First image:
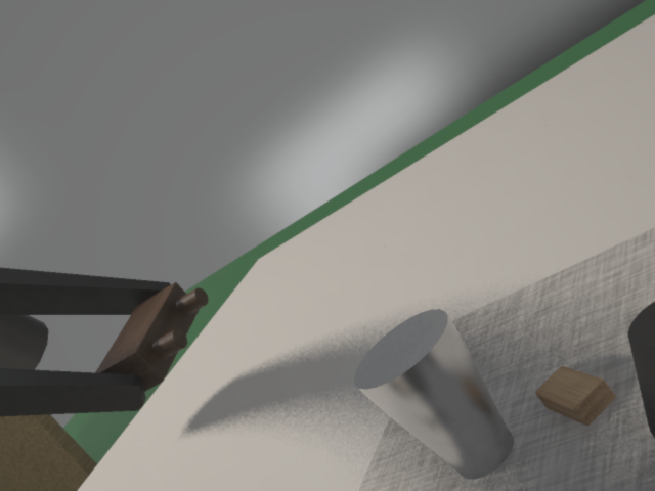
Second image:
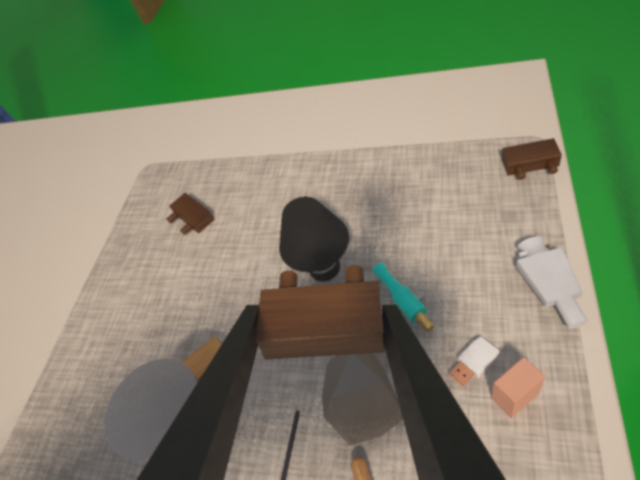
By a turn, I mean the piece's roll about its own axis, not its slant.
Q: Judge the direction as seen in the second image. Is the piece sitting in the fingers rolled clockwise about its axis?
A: No
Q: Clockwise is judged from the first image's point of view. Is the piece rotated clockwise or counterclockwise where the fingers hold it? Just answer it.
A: Clockwise
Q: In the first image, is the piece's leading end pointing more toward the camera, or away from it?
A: Toward
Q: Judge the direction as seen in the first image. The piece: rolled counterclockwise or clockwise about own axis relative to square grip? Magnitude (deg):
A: 8° clockwise
